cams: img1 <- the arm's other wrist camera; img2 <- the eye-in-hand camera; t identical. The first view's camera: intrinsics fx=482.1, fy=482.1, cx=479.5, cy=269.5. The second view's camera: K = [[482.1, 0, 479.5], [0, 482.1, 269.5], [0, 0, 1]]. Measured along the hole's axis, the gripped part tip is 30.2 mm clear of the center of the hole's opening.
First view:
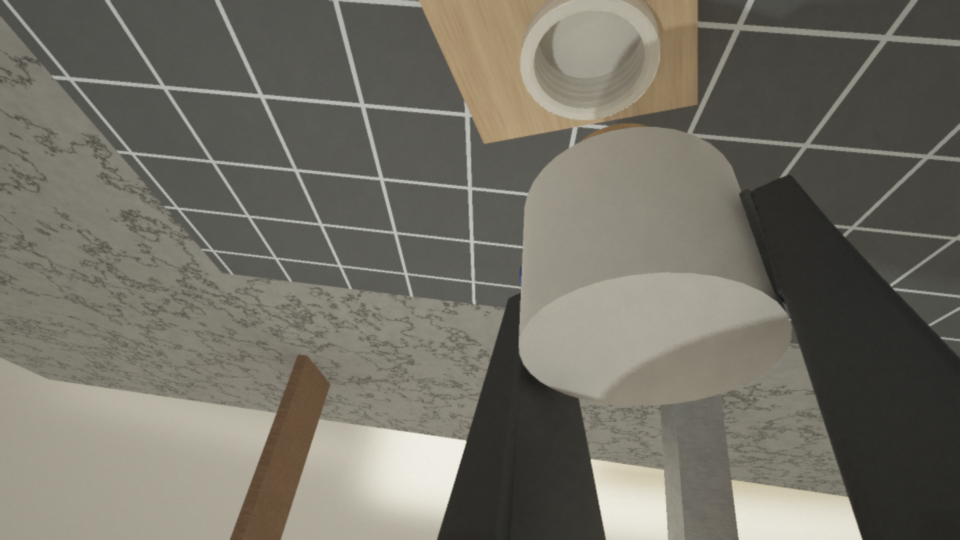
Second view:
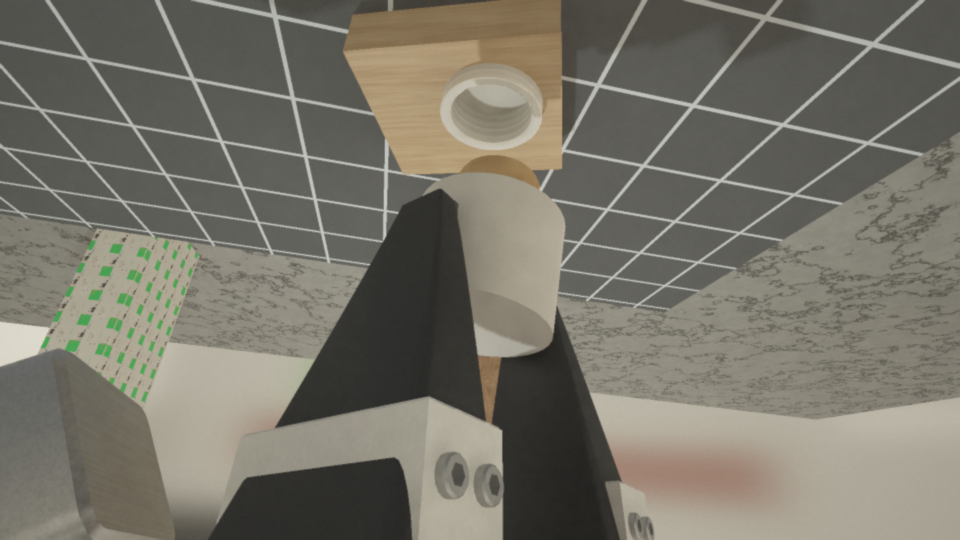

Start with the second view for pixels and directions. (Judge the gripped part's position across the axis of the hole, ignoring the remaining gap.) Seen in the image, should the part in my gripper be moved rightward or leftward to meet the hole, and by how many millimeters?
Leftward, 4.2 mm
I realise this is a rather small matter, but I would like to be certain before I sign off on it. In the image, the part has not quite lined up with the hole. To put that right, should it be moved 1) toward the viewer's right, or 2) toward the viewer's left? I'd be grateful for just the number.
2
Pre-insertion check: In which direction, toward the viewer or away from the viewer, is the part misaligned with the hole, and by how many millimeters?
Toward the viewer, 7.3 mm
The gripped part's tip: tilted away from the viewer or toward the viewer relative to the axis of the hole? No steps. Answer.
Away
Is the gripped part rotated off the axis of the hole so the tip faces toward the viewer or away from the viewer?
Away
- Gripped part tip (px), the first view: (619, 168)
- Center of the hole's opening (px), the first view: (587, 66)
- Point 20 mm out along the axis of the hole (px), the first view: (585, 121)
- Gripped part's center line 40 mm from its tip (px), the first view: (642, 326)
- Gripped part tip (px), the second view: (499, 182)
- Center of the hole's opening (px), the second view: (490, 117)
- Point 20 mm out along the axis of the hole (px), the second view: (486, 167)
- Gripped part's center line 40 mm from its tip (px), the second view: (473, 307)
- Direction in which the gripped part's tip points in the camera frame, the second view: [0.18, -0.86, 0.49]
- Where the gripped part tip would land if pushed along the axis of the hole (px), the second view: (505, 102)
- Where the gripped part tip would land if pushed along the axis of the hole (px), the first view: (617, 79)
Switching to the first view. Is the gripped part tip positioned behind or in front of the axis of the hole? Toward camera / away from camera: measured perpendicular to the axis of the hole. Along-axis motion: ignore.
Behind
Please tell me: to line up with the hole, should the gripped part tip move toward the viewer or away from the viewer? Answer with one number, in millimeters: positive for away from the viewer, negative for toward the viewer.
-4.4
